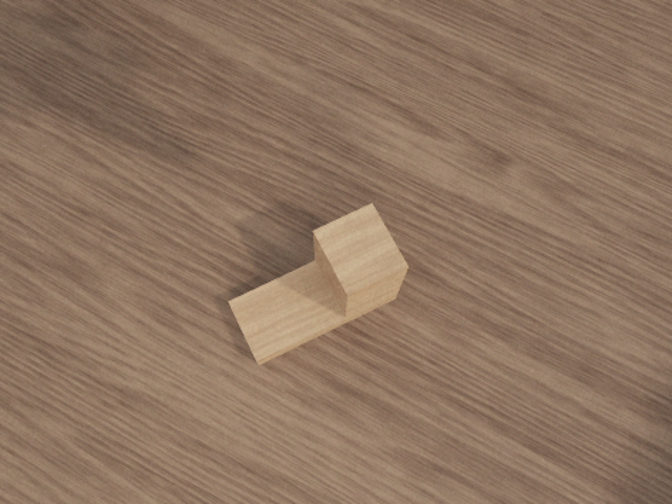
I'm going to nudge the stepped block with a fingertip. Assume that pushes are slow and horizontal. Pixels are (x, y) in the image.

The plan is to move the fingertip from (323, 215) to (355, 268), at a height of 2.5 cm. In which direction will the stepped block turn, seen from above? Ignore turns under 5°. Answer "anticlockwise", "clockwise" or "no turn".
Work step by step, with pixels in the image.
In the image, it goes mostly down.
The center of mass is at (337, 280).
The push's line passes right of the center of mass.
Pushing down, right of the center of mass, turns it clockwise.
Answer: clockwise
